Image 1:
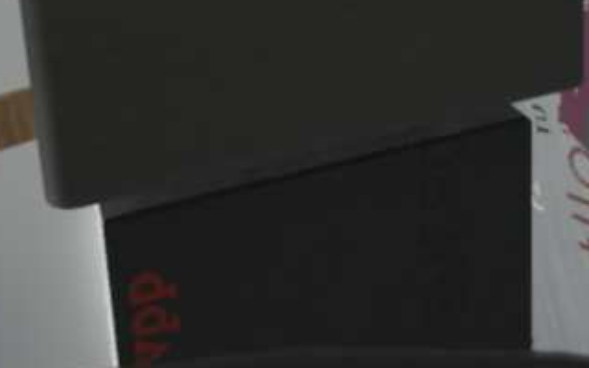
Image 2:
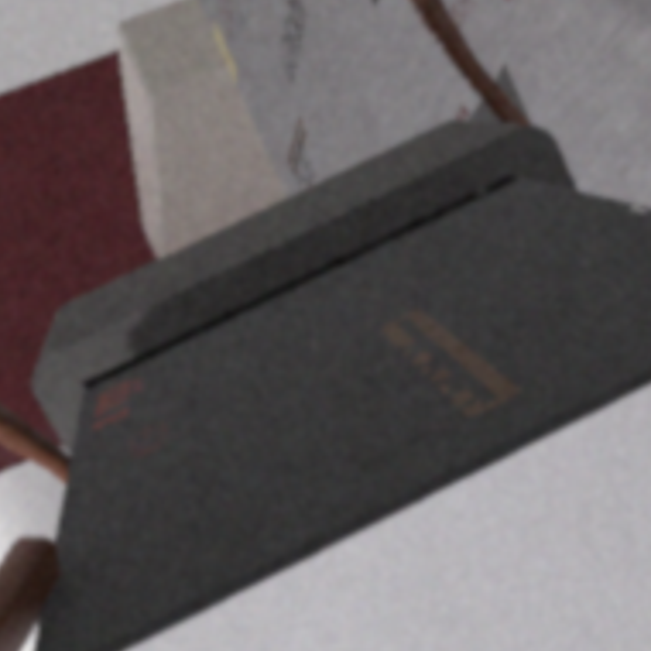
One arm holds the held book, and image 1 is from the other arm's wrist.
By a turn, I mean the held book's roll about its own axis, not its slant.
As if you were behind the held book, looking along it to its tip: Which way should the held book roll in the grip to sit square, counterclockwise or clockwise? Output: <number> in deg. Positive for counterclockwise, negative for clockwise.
-22

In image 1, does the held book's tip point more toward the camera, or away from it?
toward

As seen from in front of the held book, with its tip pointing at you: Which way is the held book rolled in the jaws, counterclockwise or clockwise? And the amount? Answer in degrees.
clockwise, 22 deg

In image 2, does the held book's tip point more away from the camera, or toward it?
away
